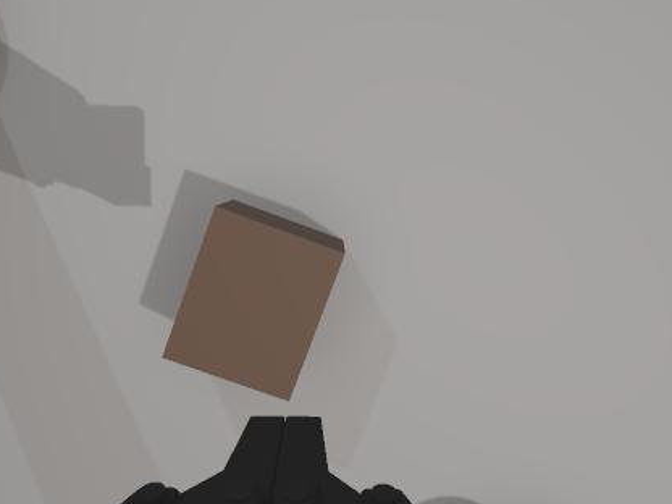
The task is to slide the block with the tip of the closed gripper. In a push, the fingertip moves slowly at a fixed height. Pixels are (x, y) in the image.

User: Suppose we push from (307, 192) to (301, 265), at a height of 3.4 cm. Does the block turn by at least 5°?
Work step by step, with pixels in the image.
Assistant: In the image, it goes mostly down.
The center of mass is at (259, 294). Projected to the push's height, it's at (254, 303).
The push's line passes right of the center of mass.
Pushing down, right of the center of mass, turns it clockwise.
Answer: Yes
